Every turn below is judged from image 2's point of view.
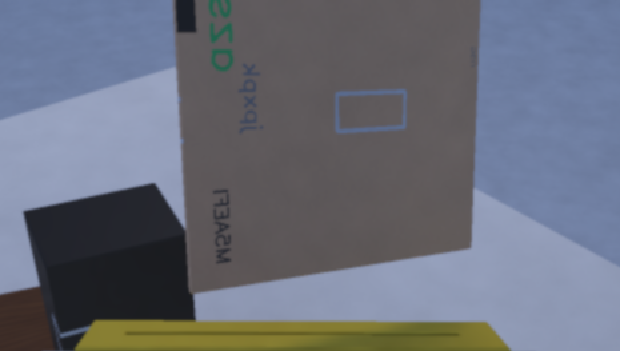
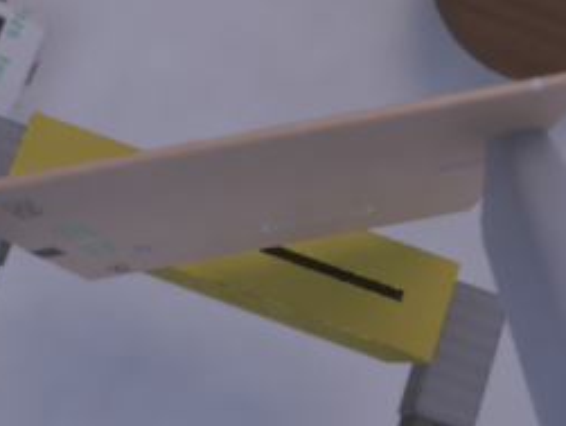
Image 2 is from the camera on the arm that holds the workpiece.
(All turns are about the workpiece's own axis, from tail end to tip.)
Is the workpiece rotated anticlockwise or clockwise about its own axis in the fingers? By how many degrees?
Anticlockwise, 10°
